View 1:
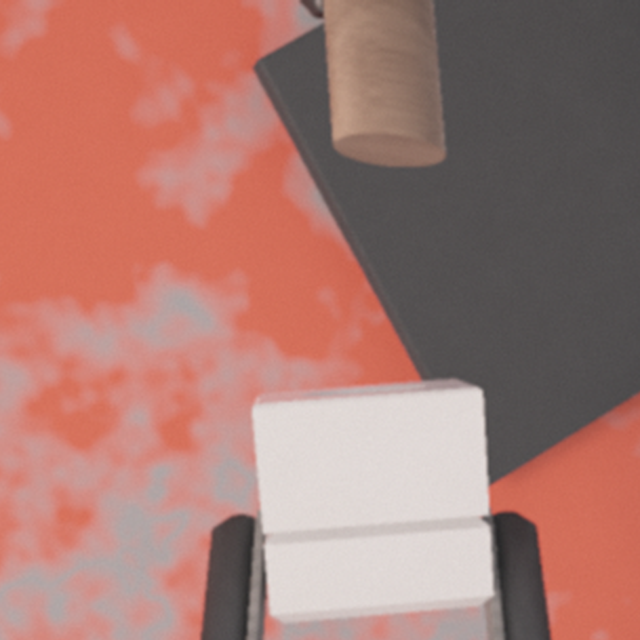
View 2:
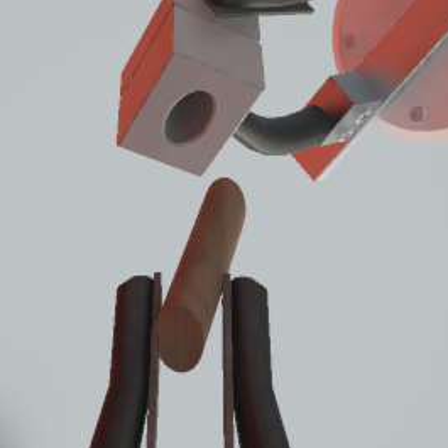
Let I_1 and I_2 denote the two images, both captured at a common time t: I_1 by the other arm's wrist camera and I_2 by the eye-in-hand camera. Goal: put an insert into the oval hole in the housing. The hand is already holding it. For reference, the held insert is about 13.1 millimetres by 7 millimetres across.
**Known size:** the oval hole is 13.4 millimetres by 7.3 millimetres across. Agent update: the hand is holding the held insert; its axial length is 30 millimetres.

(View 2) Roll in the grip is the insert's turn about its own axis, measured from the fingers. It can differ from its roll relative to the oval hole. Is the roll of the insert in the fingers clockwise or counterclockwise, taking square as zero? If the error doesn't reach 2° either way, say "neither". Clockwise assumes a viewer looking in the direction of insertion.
neither
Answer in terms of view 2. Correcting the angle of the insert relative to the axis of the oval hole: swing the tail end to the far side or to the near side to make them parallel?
Far side
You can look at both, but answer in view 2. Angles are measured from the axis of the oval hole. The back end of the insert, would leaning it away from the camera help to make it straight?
Yes
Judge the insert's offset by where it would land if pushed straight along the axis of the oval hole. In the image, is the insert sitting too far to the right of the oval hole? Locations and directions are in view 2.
Yes
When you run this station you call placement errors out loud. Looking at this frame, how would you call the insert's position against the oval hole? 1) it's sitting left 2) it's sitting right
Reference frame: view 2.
2
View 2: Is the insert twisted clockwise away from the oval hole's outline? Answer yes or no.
No
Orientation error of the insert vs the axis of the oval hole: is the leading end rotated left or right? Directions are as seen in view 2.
Right
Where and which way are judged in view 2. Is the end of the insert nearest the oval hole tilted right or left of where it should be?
right
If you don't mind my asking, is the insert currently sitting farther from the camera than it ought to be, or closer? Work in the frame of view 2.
closer
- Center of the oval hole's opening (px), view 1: (362, 390)
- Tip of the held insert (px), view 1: (390, 150)
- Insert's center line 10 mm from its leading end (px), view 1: (383, 61)
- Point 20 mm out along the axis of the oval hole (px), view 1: (349, 208)
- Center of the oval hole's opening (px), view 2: (188, 119)
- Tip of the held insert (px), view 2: (224, 210)
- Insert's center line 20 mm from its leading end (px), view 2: (195, 292)
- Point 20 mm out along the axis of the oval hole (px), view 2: (189, 197)
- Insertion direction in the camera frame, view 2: [-0.01, -0.76, 0.65]
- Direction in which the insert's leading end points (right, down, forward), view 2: [0.23, -0.64, 0.74]
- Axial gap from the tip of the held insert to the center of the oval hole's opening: 25 mm
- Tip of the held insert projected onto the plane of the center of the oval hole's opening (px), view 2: (220, 109)
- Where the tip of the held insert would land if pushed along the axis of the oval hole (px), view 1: (406, 389)
